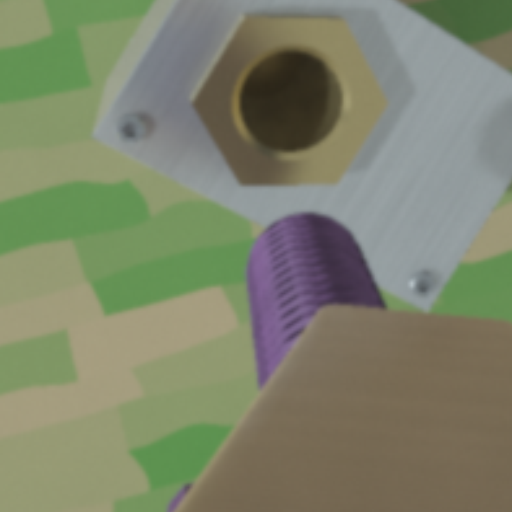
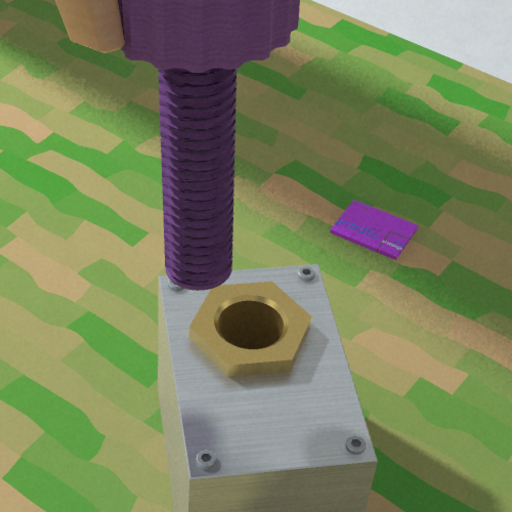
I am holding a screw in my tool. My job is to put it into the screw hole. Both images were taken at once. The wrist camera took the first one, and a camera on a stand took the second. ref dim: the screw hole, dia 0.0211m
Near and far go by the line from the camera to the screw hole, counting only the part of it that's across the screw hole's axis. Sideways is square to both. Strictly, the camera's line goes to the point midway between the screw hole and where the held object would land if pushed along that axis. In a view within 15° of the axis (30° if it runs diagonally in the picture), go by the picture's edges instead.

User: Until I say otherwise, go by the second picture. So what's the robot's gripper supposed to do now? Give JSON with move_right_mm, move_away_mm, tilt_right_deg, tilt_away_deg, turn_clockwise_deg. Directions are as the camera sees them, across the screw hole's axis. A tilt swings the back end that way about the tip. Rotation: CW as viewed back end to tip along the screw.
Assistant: {"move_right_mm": 16.9, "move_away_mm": 12.1, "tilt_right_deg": 2, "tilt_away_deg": -2, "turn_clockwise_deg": 0}
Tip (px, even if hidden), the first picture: (304, 265)
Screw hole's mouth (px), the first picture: (292, 103)
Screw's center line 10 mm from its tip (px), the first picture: (311, 289)
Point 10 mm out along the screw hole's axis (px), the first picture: (299, 114)
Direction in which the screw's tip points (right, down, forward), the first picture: [-0.18, -0.20, 0.96]
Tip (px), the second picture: (198, 268)
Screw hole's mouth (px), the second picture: (251, 321)
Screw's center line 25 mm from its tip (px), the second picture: (198, 201)
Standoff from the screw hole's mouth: 33.7 mm
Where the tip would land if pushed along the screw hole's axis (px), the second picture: (195, 346)
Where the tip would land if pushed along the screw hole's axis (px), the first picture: (278, 202)
